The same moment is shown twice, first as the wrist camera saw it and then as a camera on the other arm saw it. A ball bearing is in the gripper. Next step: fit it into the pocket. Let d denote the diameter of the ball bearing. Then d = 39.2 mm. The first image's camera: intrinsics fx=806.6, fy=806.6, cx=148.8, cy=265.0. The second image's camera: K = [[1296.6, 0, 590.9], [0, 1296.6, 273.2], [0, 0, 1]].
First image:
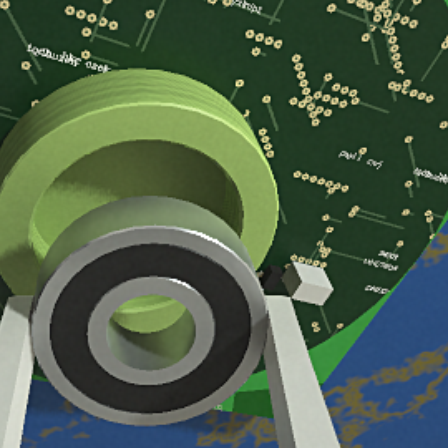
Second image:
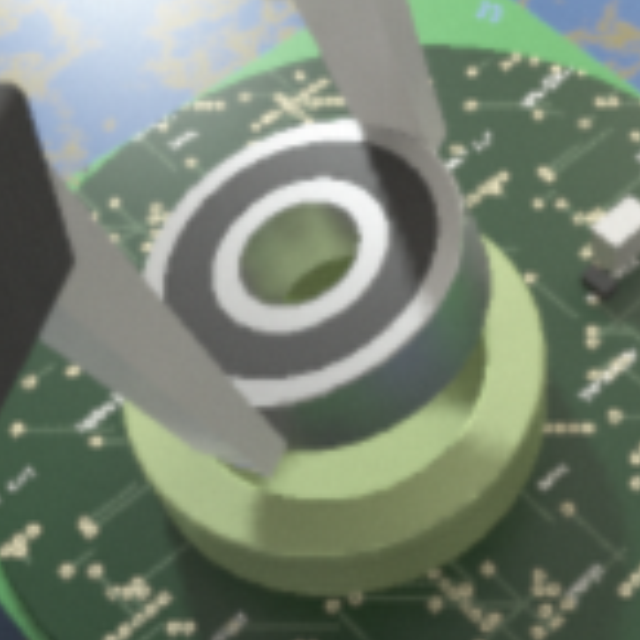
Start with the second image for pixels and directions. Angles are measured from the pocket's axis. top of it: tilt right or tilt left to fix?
right

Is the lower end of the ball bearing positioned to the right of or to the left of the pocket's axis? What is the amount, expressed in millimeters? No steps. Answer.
1.8 mm right

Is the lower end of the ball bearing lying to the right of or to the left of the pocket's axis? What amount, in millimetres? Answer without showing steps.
1.8 mm right

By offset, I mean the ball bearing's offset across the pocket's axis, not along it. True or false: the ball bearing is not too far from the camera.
True

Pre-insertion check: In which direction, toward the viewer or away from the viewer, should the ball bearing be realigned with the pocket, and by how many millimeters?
Away from the viewer, 2.3 mm

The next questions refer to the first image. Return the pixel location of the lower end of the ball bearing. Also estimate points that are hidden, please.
(146,297)

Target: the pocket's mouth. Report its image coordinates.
(137,233)

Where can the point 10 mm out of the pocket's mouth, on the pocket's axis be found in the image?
(145,266)

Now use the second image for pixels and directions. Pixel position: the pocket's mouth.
(336,359)

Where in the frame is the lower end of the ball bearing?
(336,306)

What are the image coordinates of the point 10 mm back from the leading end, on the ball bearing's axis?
(305,261)

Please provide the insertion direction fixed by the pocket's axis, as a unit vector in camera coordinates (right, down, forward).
[-0.02, 0.57, 0.82]

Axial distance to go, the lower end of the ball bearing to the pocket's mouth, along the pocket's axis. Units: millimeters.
15.0 mm

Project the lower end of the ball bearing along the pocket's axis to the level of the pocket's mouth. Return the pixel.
(353,369)

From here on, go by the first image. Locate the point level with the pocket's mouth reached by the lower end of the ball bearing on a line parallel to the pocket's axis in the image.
(134,245)
